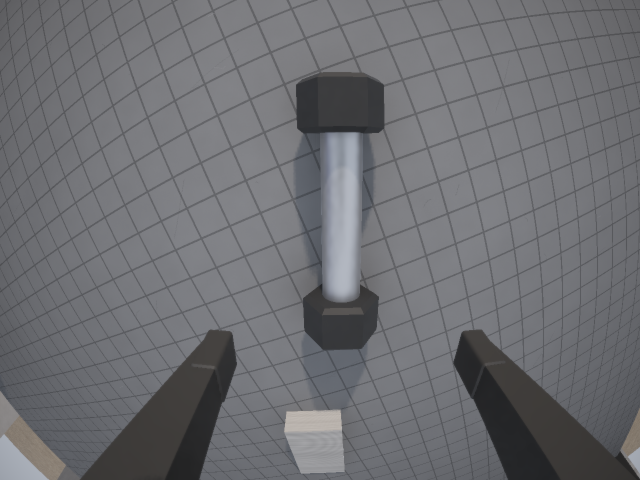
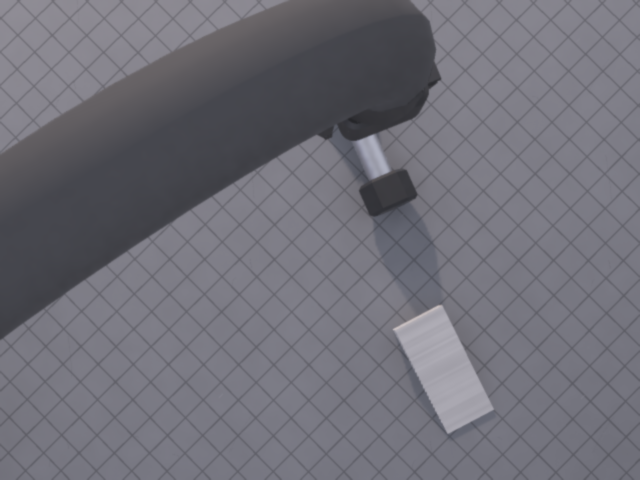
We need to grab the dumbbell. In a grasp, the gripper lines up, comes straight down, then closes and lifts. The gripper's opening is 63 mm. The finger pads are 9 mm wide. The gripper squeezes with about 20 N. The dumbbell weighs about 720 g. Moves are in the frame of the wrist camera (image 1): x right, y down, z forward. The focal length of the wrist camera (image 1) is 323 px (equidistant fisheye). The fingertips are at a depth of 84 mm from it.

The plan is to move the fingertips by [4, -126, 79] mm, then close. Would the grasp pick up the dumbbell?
No

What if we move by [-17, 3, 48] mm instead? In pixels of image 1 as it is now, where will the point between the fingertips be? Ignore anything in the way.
[297, 319]

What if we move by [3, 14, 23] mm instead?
[351, 367]

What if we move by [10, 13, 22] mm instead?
[371, 364]

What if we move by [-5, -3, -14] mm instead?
[333, 363]
